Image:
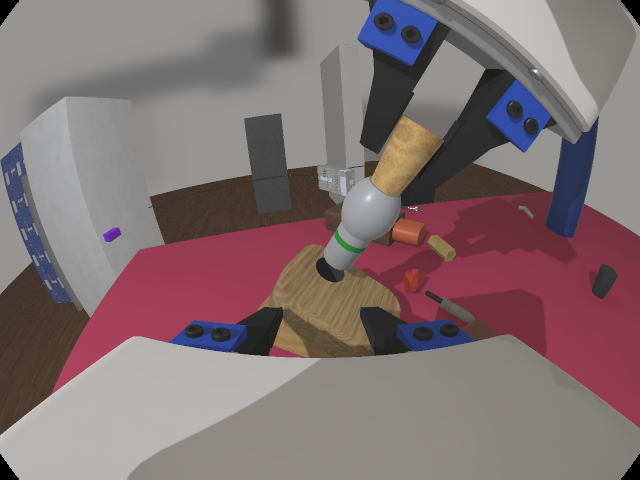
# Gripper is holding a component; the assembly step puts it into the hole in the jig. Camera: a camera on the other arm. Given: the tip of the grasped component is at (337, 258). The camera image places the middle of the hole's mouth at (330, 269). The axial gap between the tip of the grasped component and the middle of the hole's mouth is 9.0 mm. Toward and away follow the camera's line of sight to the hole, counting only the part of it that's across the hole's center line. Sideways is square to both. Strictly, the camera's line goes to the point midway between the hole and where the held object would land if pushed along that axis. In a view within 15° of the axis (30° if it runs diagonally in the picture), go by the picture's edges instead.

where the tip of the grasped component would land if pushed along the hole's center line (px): (329, 270)
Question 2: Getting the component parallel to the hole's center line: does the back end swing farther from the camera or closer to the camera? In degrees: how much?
0.0°
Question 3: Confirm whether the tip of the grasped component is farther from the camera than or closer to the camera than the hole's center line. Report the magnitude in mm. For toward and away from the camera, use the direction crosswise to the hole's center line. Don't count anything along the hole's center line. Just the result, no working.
0.9 mm closer
